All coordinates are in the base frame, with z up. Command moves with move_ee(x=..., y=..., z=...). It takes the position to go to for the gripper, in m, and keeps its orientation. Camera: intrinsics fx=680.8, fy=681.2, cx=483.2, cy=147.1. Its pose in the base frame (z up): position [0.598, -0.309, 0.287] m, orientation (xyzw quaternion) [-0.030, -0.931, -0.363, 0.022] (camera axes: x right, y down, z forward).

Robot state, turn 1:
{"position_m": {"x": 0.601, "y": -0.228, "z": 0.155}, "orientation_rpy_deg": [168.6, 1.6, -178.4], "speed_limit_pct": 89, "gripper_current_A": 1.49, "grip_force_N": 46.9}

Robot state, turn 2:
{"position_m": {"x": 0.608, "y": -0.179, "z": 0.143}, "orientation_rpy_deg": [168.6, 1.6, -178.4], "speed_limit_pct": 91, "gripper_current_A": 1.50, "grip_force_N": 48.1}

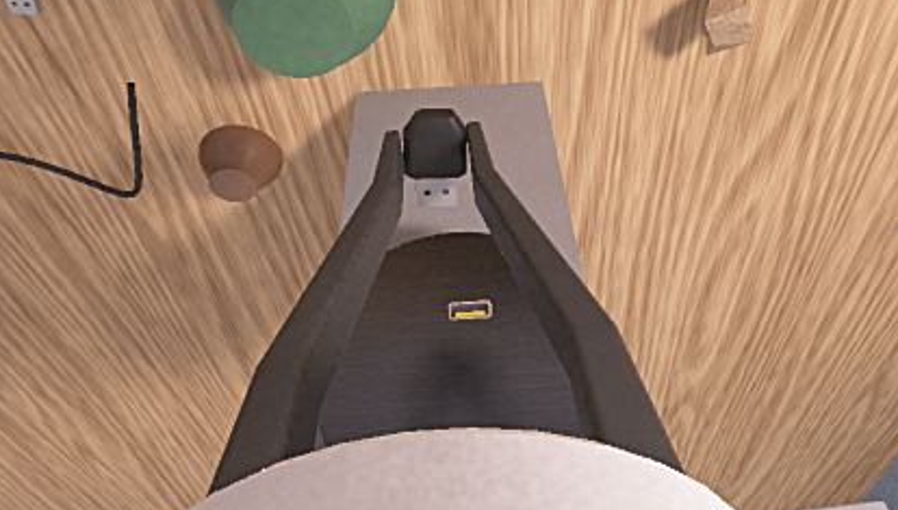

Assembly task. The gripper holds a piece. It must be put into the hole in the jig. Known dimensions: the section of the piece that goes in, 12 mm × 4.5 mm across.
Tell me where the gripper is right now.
{"x": 0.608, "y": -0.179, "z": 0.143}
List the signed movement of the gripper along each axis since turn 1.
{"x": 0.007, "y": 0.049, "z": -0.012}
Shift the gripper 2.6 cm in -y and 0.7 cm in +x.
move_ee(x=0.615, y=-0.205, z=0.143)
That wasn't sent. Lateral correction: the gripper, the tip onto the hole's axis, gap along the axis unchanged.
move_ee(x=0.600, y=-0.179, z=0.153)
